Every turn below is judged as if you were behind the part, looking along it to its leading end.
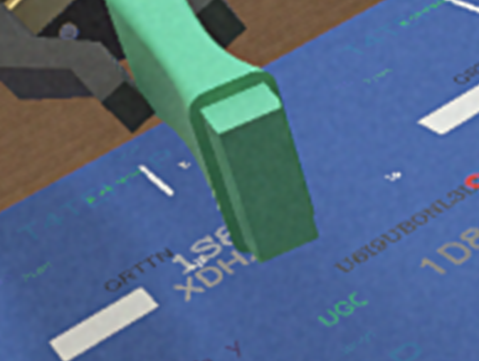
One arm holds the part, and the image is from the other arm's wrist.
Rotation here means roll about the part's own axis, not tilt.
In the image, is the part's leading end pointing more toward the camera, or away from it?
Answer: toward
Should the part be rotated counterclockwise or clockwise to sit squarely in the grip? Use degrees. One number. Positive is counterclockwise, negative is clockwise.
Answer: -22
